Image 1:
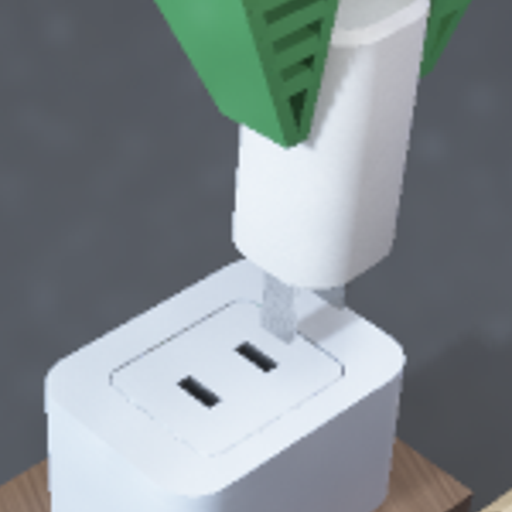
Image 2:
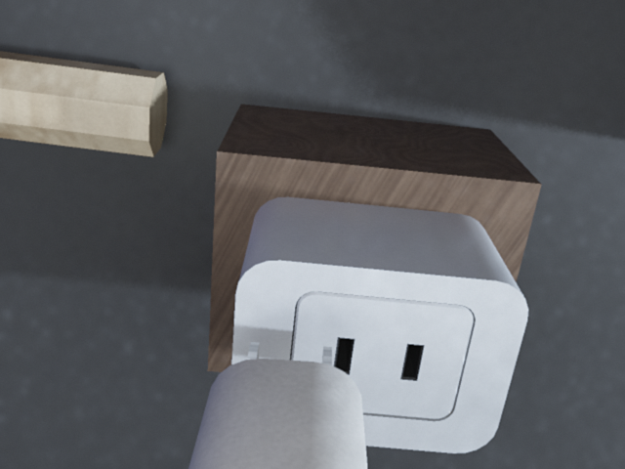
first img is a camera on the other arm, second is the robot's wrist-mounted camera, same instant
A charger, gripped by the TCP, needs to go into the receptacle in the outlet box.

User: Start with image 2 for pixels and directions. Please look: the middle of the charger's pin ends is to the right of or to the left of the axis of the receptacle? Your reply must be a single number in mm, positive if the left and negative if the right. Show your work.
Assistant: Leading end at (290, 358), receptacle at (378, 359)
Gap along the axis ≈ 3.5 mm
Pushed straight in, it lands at (291, 347)
Its miss has a component of 86.2 px to the left
Scale that way ≈ 5.47 px/mm
Offset = 86.2 / 5.47 = 15.8 mm
Answer: +15.8
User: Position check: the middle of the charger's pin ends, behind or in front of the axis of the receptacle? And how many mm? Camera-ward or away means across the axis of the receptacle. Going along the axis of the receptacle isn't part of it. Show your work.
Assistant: Image 2: leading end at (290, 358), receptacle at (378, 359)
Image 1: leading end at (303, 318), receptacle at (228, 374)
Let g be the gap along the axis, d the offset away from image 2's camera, and s the offset to the right in image 2
s ≈ -15.8 mm
In image 2 it looks -2.1 mm out along the axis: 0.58 g + 0.81 d + 0.09 s = -2.1
In image 1 it looks 12.0 mm across the axis (right is positive): -0.8 d - 0.6 s = 12.0
Solving: g = 3.2 mm, d = -3.1 mm
Answer: 3.1 mm in front
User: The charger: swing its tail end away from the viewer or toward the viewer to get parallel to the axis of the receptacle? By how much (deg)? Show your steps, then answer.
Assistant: Leading end at (290, 358)
20 mm back along its center line: (283, 433)
If it were straight, that would be at (284, 436)
The difference has a component of 2.9 px toward the viewer
At about 5.31 px/mm, that's 2.9 / 5.31 = 0.5 mm
Its tail end leans asin(0.5 / 20) = 1° that way, so its leading end points away from the viewer
Answer: 1° away
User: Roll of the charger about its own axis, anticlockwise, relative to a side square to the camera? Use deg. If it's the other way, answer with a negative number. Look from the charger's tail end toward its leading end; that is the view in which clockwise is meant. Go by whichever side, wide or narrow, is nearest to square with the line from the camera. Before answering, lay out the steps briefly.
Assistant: Across its leading end, its midline runs from (250, 356) to (330, 361)
Square to the camera, that would run from (250, 354) to (330, 362)
So it's rolled about 2° anticlockwise
Answer: +2
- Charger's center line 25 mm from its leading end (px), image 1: (317, 197)
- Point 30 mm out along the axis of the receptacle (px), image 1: (234, 227)
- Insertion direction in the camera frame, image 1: [-0.04, 0.74, 0.67]
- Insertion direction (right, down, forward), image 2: [0.01, -0.41, 0.91]
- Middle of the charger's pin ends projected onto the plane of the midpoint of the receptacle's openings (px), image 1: (302, 334)
